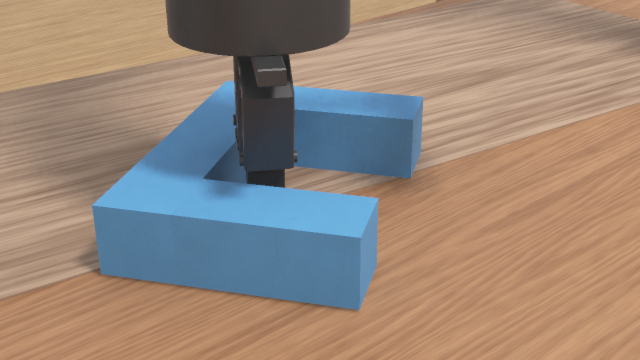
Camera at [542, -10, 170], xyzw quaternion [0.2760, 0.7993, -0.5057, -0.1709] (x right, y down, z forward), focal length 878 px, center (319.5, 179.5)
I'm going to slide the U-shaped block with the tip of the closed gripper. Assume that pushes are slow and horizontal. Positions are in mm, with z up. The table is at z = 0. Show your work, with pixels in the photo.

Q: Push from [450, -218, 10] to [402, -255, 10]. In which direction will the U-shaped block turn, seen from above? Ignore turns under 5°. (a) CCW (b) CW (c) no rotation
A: Center of mass: [259, 172]
Path: [141, 339] to [212, 244]
The line of the push goes through the center of mass.
That leaves almost no lever to turn it.
Answer: c
